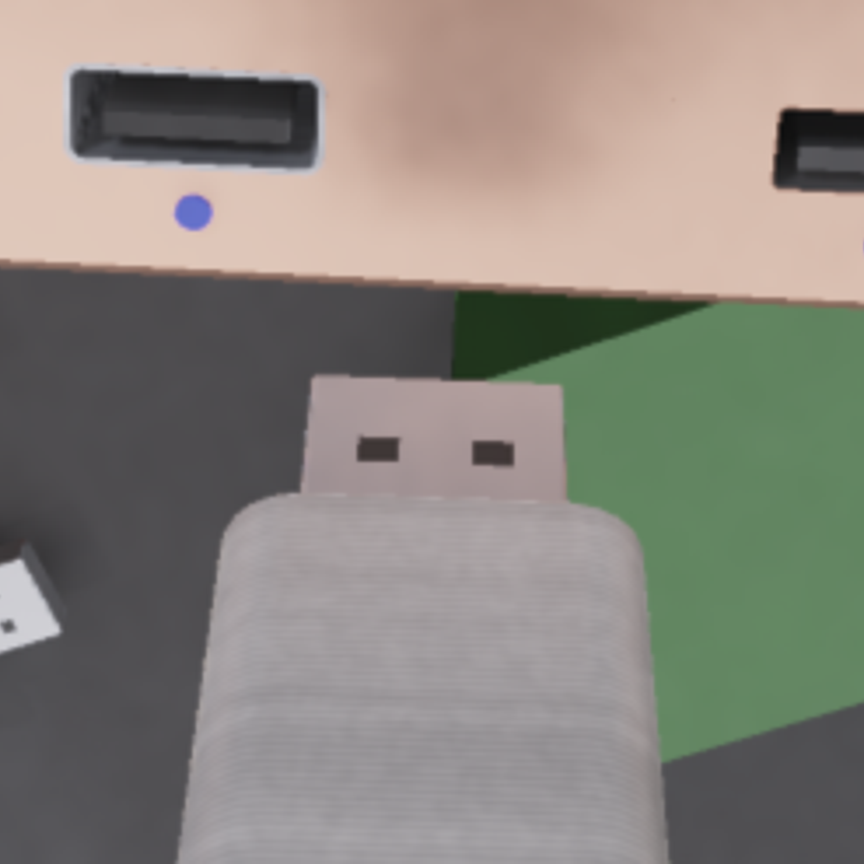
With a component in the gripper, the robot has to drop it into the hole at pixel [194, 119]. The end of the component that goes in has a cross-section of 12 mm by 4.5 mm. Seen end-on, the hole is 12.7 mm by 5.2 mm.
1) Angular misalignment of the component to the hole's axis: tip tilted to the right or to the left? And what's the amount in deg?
1° left

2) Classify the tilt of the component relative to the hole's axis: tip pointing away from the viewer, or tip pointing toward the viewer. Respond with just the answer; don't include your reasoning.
Toward

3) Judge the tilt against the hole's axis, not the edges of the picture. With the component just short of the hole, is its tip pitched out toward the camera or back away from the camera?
Out toward the camera

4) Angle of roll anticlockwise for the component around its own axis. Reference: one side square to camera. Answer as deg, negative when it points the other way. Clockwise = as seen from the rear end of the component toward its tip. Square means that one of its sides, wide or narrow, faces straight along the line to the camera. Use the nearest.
-1

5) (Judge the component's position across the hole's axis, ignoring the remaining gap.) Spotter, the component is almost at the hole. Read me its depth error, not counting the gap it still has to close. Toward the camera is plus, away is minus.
-7.3 mm

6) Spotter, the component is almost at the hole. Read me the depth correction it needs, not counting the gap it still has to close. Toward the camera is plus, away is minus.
+7.3 mm

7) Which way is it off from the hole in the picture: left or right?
Right
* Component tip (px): [435, 415]
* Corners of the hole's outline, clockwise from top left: [69, 67], [319, 80], [317, 169], [70, 157]
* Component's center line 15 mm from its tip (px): [430, 629]
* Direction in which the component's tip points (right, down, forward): [-0.01, -0.44, 0.90]
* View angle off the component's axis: 37°
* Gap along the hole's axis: 12.5 mm
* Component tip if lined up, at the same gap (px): [162, 246]
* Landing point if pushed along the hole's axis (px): [443, 277]
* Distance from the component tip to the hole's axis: 15.8 mm
